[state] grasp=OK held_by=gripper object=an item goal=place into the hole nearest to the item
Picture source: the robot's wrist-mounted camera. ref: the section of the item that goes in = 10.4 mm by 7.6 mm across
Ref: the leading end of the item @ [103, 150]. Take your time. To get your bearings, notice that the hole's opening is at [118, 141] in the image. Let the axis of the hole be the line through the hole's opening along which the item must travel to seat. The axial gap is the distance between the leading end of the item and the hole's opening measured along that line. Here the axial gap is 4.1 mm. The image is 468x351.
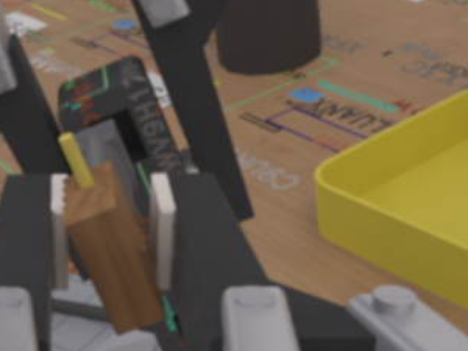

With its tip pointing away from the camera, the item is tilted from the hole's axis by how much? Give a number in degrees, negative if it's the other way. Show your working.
If it were straight, the item would be seen about 20° from end-on
It's seen about 20° from end-on
Its rear end leans 20 - 20 = 0°
Answer: 0
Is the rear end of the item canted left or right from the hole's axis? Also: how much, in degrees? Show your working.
Tip at [103, 150]
30 mm back along its center line: [110, 217]
If it were straight, that would be at [110, 217]
The difference has a component of 0.2 px left
At about 6.52 px/mm, that's 0.2 / 6.52 = 0.0 mm
Its rear end leans asin(0.0 / 30) = 0° that way
Answer: 0°
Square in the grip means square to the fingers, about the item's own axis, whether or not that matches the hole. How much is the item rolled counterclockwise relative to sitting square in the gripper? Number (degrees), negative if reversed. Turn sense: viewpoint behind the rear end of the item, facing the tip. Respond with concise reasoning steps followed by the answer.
Across its tip, its midline runs from [84, 158] to [122, 143]
Square in the fingers, that would run from [83, 151] to [123, 150]
So it's rolled about 23° counterclockwise
Answer: 23
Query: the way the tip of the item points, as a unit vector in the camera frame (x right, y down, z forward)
[0.01, -0.43, 0.90]
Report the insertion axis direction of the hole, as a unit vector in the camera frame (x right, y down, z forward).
[0.01, -0.43, 0.90]
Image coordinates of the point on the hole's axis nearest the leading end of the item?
[119, 149]
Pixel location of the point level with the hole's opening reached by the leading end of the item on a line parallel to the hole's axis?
[102, 143]
